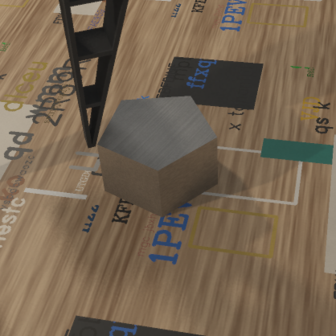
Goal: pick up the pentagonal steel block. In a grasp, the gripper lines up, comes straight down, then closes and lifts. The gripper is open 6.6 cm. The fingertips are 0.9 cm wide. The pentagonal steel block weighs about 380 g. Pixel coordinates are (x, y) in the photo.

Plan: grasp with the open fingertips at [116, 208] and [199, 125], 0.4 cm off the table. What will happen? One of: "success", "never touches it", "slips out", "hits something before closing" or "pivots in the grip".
success
